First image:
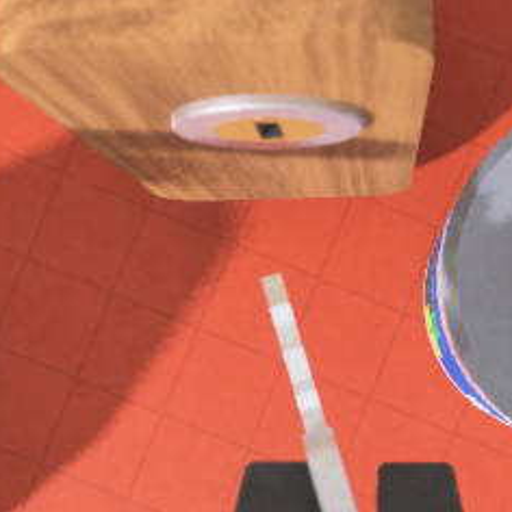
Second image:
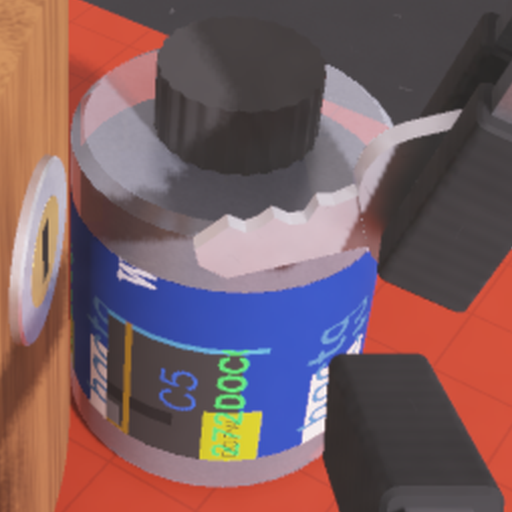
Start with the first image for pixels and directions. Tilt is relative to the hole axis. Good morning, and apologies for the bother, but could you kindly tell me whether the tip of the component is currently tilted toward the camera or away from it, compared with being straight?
Away
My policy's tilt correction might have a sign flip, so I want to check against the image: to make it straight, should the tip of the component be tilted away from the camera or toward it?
The tip should be tilted toward the camera.
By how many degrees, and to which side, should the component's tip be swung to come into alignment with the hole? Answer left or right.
14 degrees, right
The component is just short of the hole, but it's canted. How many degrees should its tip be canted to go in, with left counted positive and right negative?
-14°
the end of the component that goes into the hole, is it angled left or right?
left
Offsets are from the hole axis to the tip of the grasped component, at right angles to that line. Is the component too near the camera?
Yes
